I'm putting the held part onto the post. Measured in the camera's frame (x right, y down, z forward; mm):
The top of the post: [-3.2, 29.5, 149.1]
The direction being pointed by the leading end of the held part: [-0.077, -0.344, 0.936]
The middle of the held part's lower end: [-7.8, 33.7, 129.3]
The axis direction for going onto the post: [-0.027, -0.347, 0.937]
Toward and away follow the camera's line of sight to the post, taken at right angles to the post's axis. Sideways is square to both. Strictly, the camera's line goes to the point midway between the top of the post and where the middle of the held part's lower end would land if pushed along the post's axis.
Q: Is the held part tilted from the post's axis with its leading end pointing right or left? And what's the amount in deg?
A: Left, 3 deg
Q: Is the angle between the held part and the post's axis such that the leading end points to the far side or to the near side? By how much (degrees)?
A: 0 deg
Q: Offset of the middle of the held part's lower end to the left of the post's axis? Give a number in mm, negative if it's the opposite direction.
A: 5
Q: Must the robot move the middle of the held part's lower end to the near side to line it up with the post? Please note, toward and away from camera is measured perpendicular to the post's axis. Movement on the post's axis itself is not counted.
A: No
